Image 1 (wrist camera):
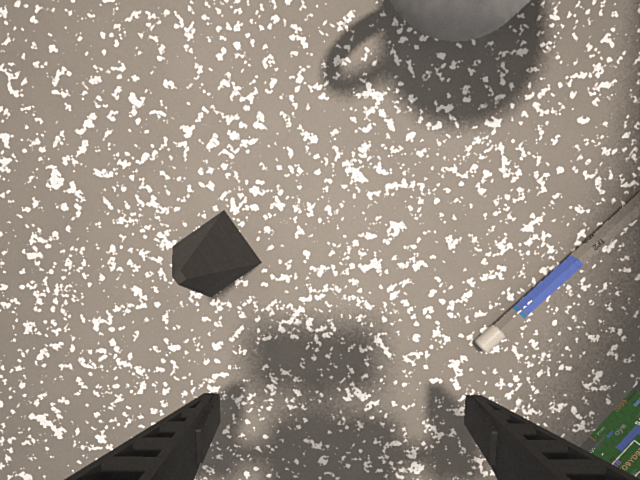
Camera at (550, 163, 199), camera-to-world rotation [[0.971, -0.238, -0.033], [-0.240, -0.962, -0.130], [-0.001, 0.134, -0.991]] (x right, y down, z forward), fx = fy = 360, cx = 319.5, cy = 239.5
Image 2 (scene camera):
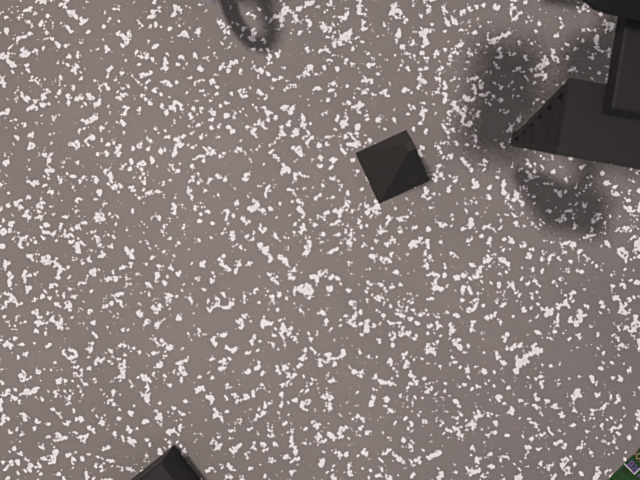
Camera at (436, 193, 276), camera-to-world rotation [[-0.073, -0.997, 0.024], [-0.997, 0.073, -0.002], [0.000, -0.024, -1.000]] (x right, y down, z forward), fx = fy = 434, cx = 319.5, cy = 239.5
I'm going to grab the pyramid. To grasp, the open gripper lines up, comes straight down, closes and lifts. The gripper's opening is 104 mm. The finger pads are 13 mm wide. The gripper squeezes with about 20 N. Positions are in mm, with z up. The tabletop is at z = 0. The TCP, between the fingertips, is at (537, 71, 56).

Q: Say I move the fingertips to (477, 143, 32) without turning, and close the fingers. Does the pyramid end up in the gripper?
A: Yes.
